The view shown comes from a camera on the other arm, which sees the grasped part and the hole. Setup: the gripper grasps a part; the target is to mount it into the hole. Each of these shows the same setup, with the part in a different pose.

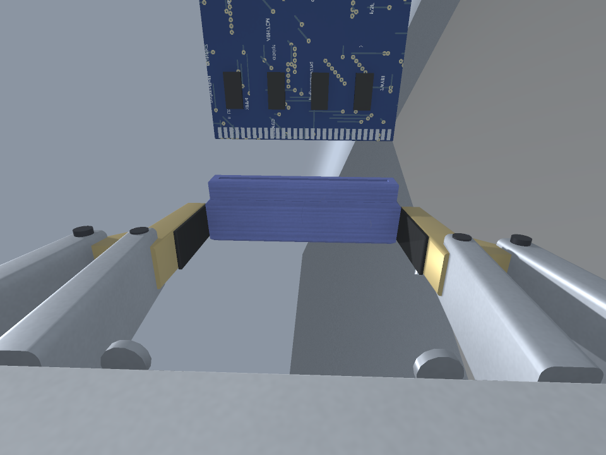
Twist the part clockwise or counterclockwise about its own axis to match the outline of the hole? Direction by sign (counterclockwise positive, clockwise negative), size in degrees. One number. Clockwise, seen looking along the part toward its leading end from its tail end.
0
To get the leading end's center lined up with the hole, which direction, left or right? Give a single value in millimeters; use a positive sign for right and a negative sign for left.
0
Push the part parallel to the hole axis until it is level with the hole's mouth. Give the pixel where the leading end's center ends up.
[303, 179]
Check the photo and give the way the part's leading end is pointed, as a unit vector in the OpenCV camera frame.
[-0.01, 0.90, 0.44]

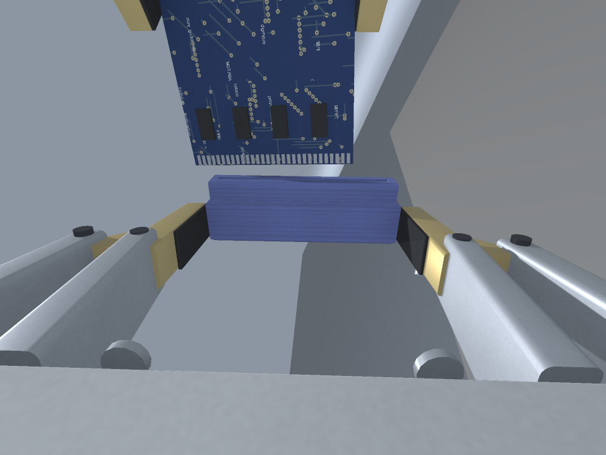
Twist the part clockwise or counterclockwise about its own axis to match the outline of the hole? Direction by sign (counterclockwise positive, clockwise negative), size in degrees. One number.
9
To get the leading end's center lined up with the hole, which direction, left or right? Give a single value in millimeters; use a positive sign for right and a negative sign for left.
12
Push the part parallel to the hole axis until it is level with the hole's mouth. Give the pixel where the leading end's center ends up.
[271, 173]
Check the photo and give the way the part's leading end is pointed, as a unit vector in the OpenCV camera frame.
[0.06, 0.88, 0.47]

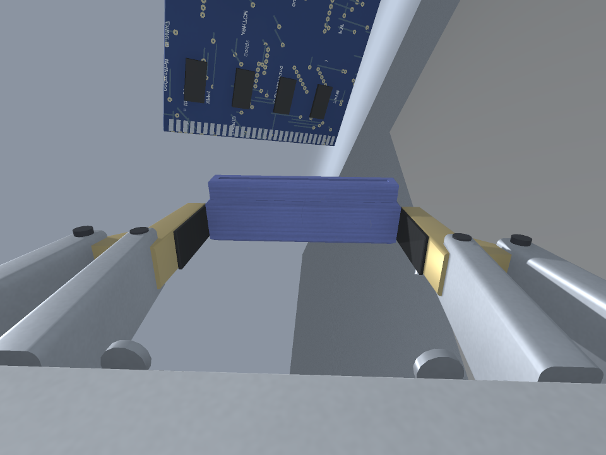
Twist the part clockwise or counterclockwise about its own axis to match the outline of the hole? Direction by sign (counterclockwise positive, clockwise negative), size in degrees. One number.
-28
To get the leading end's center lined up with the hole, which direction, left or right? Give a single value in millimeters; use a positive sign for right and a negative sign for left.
15
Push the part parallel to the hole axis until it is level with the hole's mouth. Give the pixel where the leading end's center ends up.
[262, 179]
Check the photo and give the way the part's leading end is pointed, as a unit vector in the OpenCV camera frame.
[-0.25, 0.81, 0.53]

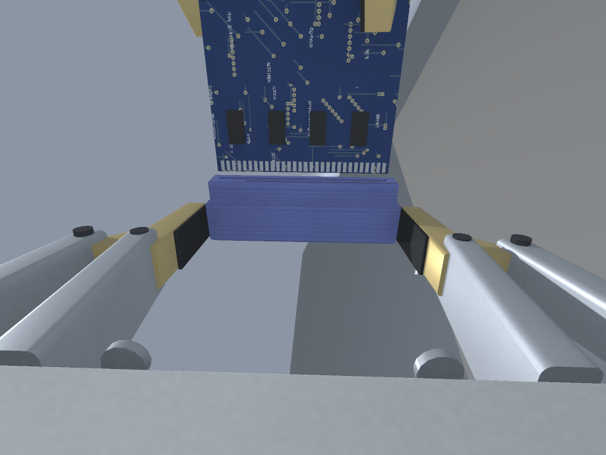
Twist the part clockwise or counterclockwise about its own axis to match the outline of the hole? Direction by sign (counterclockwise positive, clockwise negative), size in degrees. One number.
0
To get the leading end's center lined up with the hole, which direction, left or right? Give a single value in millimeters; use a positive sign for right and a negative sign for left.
0
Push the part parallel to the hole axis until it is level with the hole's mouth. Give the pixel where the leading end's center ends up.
[302, 179]
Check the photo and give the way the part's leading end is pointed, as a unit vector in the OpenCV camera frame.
[-0.01, 0.90, 0.44]

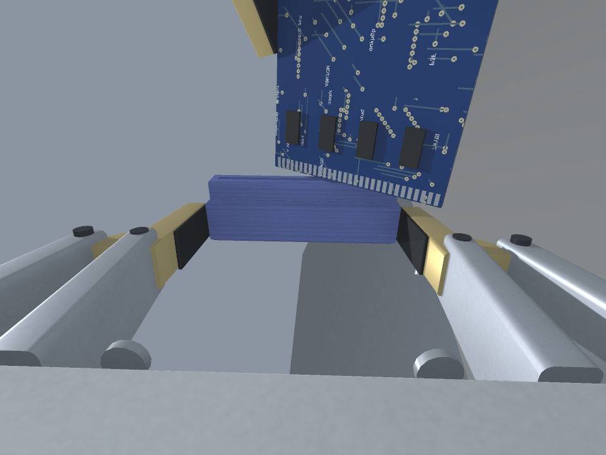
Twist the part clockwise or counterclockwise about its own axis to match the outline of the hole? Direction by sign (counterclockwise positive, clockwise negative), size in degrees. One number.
33
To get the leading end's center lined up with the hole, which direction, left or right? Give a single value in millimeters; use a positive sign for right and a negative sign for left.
-16
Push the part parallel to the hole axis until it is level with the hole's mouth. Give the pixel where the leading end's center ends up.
[347, 187]
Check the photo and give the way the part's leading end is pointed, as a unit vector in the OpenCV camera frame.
[-0.06, 0.90, 0.44]
